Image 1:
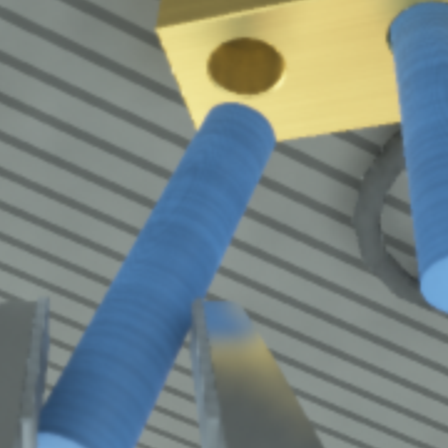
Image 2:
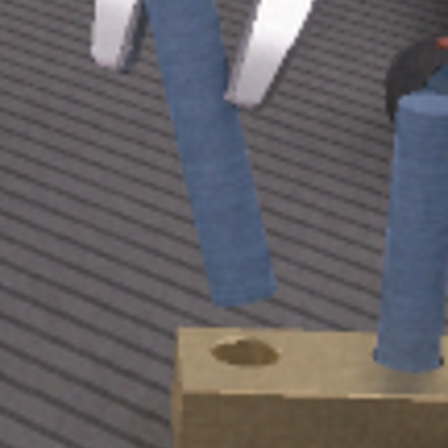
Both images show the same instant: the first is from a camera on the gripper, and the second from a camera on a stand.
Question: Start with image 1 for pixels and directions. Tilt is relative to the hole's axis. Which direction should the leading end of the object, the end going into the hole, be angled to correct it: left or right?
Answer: left

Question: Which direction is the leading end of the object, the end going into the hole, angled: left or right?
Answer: right

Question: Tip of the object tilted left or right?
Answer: Right

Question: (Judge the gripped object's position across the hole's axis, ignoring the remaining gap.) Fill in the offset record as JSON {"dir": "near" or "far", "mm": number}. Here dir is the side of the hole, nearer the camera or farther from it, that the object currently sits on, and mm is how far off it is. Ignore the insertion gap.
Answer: {"dir": "far", "mm": 3}
